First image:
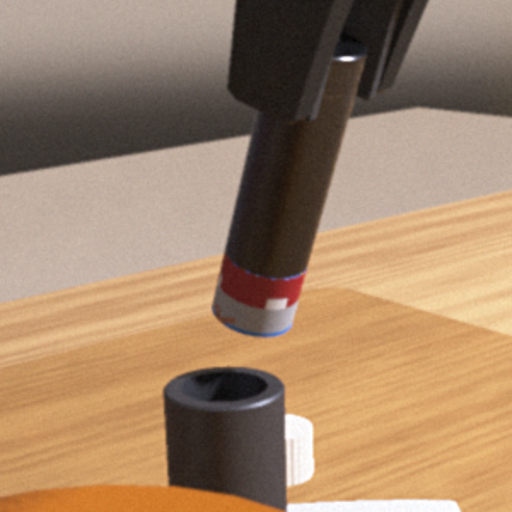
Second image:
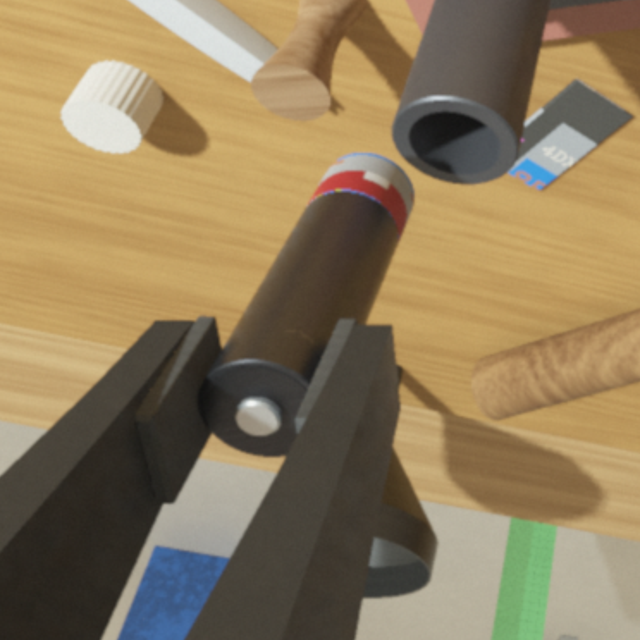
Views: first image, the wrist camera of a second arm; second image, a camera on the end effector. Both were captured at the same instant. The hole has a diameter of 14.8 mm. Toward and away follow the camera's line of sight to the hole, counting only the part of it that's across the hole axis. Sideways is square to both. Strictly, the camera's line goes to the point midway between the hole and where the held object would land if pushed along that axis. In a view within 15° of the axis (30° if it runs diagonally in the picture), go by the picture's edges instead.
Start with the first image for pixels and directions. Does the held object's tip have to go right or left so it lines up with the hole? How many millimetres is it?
Left, 5.1 mm
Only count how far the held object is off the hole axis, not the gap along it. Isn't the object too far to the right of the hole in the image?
Yes
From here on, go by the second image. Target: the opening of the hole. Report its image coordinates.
(454, 144)
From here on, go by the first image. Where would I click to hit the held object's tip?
(251, 315)
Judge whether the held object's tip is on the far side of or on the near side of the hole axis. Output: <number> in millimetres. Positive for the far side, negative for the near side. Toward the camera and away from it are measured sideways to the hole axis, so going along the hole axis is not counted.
+11.3
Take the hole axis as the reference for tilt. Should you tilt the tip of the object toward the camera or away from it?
toward
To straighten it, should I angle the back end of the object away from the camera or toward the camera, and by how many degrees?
Away from the camera, 15 degrees
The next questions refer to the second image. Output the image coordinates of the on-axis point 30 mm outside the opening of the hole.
(412, 299)
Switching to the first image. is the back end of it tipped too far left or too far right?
right
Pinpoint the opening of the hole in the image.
(223, 386)
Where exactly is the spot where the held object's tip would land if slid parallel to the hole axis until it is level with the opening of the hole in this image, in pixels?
(252, 362)
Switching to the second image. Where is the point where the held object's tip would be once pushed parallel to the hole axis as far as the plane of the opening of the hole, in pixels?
(383, 151)
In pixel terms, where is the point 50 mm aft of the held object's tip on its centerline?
(260, 412)
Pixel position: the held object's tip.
(369, 191)
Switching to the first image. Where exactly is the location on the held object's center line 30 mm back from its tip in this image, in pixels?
(290, 159)
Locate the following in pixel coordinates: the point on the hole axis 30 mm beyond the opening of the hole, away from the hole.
(217, 210)
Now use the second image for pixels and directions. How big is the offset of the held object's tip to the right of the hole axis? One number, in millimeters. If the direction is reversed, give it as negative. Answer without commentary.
-10.5
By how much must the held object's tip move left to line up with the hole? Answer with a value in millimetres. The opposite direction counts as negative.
-10.5
